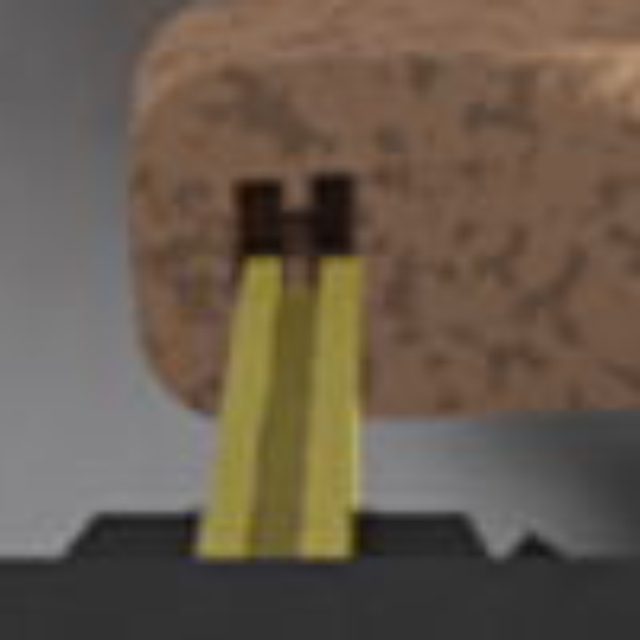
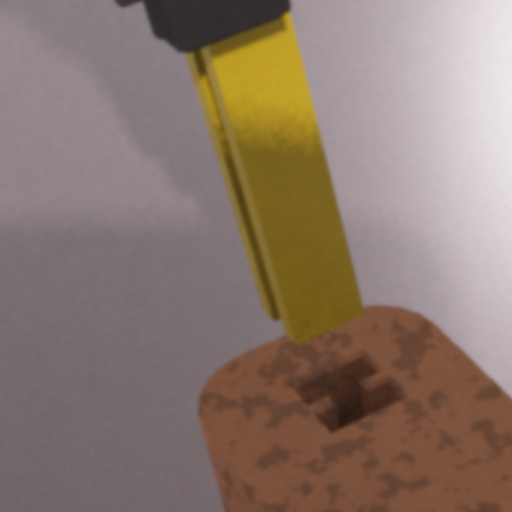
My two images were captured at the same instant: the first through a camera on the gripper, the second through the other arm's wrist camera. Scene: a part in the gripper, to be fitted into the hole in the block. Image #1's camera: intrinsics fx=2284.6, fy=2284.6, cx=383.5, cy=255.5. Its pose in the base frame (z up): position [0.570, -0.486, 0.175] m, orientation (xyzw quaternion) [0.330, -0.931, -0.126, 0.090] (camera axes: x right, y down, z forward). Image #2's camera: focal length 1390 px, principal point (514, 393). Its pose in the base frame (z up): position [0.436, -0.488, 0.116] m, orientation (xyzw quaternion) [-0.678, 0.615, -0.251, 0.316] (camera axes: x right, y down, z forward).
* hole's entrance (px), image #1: (298, 236)
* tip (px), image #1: (303, 309)
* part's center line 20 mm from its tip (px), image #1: (291, 435)
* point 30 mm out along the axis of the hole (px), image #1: (324, 388)
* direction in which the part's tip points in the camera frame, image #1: [0.00, -0.34, 0.94]
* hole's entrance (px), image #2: (346, 390)
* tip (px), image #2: (314, 315)
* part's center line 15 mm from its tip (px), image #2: (276, 178)
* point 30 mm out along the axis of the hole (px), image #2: (301, 130)
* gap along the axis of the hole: 10.4 mm
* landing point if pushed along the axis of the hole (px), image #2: (329, 396)
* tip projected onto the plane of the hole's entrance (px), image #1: (295, 261)

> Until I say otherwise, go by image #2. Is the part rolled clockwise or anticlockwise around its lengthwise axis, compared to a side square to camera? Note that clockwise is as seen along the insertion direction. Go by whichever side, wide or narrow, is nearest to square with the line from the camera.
anticlockwise

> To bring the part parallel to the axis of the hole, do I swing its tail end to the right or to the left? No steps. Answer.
right

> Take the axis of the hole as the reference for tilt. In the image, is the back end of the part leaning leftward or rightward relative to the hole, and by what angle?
Leftward, 4°

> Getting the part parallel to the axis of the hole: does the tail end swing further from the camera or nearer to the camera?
nearer

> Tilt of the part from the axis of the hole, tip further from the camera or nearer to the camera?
nearer

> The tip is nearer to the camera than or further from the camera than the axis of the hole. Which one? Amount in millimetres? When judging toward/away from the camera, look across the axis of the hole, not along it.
0.4 mm nearer

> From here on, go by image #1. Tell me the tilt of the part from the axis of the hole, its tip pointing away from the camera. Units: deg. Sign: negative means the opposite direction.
-2

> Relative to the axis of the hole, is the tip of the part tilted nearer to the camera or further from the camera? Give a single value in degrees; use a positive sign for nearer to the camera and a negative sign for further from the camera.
2
